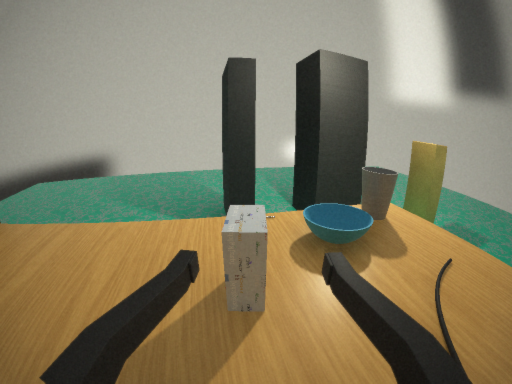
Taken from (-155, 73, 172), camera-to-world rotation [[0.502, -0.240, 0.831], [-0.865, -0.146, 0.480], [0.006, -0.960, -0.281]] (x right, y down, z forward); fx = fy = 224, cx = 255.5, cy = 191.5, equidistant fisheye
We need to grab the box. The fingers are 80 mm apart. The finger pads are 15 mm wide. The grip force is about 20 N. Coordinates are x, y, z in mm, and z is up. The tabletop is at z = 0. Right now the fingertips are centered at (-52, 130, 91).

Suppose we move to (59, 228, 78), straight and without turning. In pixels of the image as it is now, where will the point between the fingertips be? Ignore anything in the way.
(234, 205)

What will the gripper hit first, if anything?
Nothing
